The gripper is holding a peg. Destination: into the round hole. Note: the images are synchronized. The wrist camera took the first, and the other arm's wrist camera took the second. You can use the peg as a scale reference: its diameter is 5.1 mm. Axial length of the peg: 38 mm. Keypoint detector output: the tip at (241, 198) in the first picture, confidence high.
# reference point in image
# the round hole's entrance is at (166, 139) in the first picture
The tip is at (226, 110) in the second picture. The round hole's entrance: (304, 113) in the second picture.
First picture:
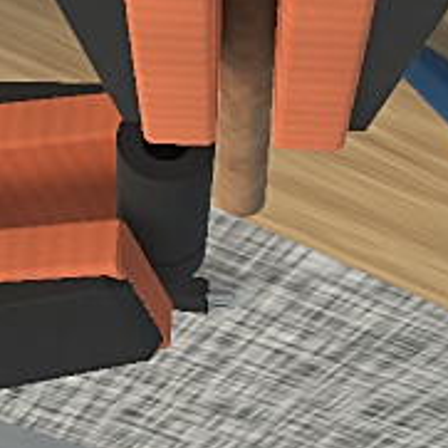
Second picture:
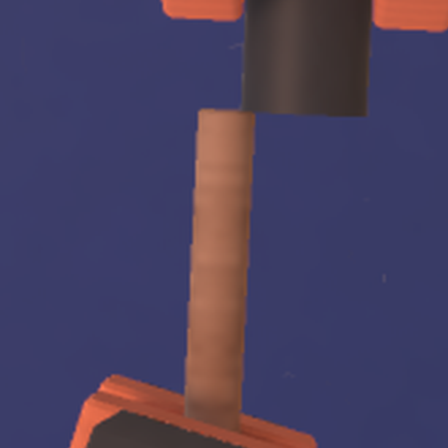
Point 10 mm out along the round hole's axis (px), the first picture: (168, 85)
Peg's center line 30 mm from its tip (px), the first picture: (248, 22)
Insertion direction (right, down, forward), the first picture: [-0.11, 0.46, 0.88]
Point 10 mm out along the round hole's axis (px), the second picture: (298, 230)
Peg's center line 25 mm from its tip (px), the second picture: (213, 390)
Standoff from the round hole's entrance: 0.3 mm
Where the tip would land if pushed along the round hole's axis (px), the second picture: (227, 107)
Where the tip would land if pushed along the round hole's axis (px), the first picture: (241, 200)
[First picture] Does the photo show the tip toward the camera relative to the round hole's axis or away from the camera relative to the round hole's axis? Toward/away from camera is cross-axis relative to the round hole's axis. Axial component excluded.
Toward
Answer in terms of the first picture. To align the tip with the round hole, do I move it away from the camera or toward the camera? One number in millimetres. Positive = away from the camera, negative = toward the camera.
+6.7
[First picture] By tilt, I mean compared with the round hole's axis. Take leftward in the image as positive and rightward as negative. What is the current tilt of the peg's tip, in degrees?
-3°
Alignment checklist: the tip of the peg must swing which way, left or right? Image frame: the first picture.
left
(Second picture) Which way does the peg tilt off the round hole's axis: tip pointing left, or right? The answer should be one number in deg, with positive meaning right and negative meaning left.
0
